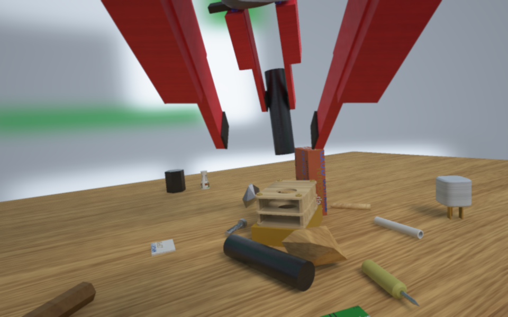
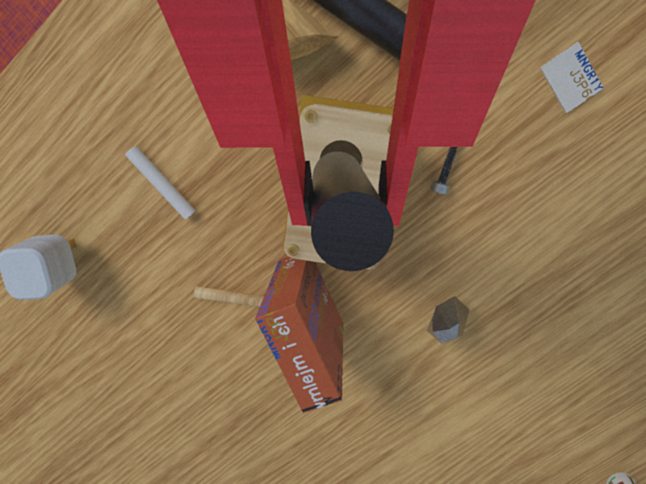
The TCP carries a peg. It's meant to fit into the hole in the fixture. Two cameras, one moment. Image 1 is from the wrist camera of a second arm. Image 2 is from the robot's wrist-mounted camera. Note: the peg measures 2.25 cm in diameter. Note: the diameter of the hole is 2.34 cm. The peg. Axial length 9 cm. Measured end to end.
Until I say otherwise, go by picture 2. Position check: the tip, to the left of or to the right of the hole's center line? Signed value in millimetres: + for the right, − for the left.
-0.9

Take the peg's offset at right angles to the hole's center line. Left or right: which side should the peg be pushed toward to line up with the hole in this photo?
right

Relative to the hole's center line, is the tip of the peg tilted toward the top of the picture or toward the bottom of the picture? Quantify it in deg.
Down, 0.2 degrees

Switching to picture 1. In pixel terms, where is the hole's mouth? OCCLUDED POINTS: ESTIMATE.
(286, 190)

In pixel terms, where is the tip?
(285, 153)

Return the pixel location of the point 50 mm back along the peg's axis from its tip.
(279, 108)

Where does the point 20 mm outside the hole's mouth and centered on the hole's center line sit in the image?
(285, 173)

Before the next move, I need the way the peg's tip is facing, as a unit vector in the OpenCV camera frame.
[0.14, 0.99, 0.10]

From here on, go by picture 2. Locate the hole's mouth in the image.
(340, 162)

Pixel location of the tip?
(337, 176)

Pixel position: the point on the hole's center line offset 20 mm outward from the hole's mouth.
(340, 168)

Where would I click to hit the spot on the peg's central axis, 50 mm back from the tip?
(343, 200)

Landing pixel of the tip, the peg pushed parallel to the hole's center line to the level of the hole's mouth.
(339, 163)

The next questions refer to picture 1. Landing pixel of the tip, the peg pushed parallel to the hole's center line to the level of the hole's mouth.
(287, 190)

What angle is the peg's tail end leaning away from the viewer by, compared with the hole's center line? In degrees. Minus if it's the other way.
0.3

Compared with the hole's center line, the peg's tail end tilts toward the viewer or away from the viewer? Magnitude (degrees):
Away, 0.3 degrees
